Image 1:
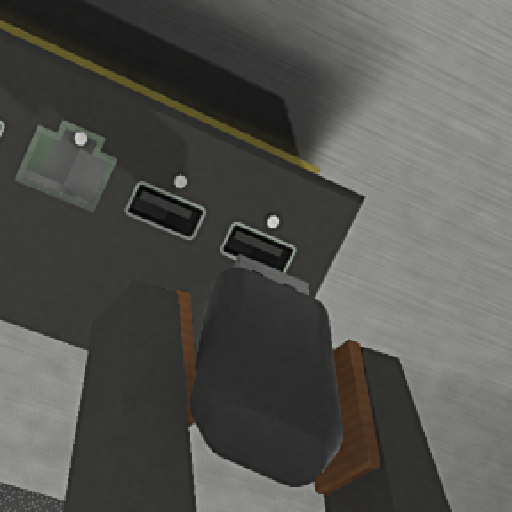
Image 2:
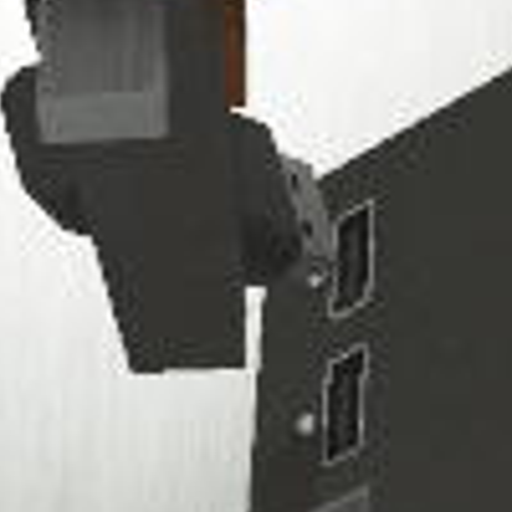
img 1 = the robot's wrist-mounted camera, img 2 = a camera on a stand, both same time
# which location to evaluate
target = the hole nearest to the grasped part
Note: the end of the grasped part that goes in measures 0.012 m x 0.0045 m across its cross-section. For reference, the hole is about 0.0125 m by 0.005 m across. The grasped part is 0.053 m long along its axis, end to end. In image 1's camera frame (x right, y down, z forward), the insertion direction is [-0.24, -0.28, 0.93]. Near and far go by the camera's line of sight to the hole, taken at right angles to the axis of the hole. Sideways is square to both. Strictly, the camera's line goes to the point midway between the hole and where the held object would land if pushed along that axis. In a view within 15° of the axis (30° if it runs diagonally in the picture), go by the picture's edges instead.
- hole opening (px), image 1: (258, 250)
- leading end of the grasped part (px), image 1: (267, 280)
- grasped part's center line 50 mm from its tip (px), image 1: (265, 433)
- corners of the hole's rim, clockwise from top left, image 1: (234, 223), (294, 249), (281, 275), (221, 250)
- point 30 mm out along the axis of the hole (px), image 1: (355, 306)
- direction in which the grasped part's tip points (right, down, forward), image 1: [0.23, -0.34, 0.91]
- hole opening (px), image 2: (353, 259)
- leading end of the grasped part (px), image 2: (309, 222)
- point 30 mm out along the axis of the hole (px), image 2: (144, 134)
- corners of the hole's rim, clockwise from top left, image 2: (339, 220), (372, 202), (366, 298), (333, 316)
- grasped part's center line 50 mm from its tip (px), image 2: (56, 136)
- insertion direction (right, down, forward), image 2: [0.78, 0.41, 0.47]
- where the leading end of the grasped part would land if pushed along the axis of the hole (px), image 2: (373, 260)
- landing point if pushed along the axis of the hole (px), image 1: (241, 263)
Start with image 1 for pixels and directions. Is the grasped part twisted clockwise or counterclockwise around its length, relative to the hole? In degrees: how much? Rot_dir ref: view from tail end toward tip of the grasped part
counterclockwise, 5°
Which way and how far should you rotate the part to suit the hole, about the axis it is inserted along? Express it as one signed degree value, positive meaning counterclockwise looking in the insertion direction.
-5°
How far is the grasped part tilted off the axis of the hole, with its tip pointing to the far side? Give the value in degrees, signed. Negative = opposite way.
22
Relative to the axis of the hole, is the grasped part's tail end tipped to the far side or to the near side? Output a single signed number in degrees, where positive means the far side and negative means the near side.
-22
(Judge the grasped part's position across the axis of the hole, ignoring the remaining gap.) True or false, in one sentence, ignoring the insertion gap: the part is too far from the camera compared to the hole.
False, it is not too far from the camera.
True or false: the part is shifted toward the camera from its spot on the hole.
True
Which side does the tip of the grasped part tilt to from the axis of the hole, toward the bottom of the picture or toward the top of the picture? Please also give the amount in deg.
up, 17°
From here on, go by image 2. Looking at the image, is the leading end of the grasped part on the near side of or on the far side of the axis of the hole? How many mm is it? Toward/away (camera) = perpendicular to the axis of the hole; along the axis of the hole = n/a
near side, 3.5 mm
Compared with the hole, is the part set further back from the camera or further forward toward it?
Further forward
